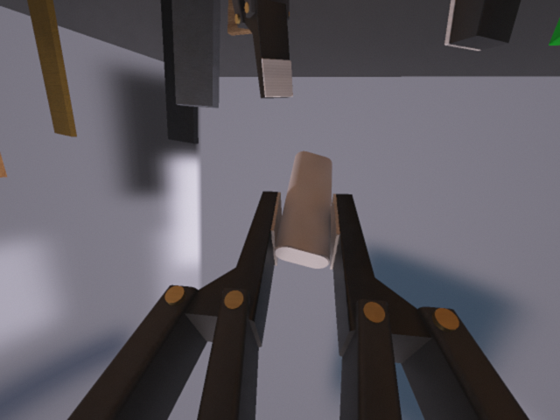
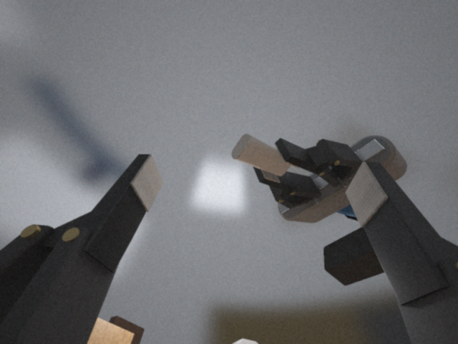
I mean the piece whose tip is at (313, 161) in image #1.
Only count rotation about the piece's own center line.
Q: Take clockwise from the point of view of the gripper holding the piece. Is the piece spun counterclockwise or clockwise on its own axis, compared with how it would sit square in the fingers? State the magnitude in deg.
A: 15° clockwise

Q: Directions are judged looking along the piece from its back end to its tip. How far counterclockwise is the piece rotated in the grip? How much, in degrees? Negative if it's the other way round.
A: -15

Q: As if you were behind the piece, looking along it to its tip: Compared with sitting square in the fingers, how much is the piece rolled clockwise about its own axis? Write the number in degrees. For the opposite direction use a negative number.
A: 15

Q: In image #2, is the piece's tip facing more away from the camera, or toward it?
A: toward

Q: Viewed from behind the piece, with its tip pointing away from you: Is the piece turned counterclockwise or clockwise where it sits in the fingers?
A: clockwise
